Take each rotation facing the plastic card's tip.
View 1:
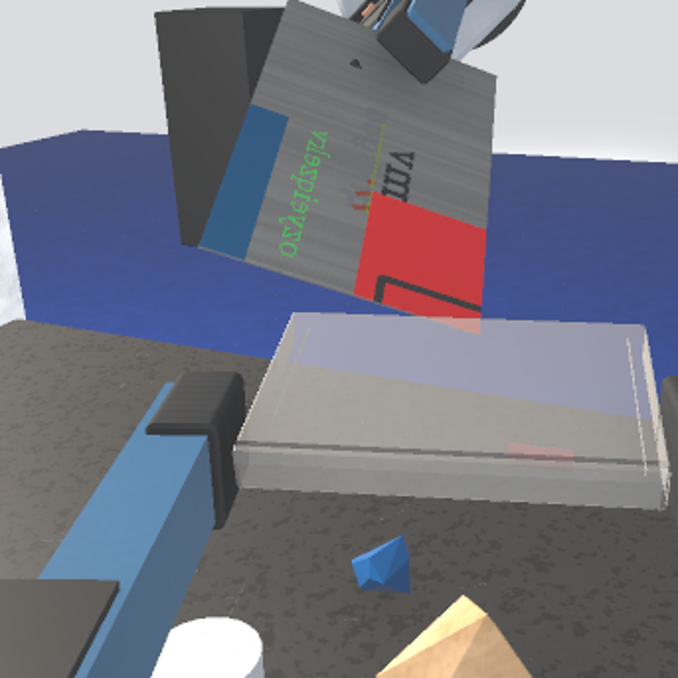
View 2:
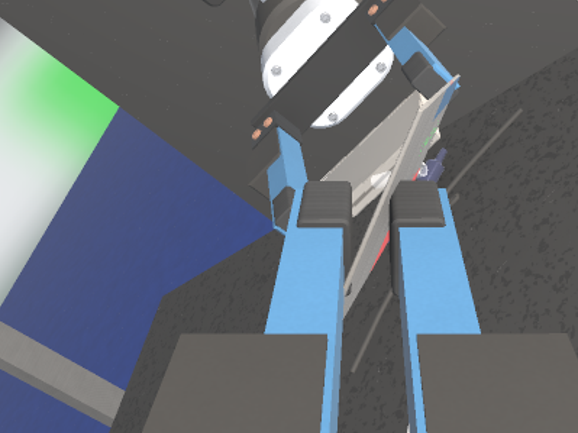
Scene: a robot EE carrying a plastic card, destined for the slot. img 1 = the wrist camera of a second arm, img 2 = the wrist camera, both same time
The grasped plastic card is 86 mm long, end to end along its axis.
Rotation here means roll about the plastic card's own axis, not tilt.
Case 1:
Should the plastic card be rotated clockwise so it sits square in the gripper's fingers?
Yes

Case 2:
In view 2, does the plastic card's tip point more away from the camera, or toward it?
Away
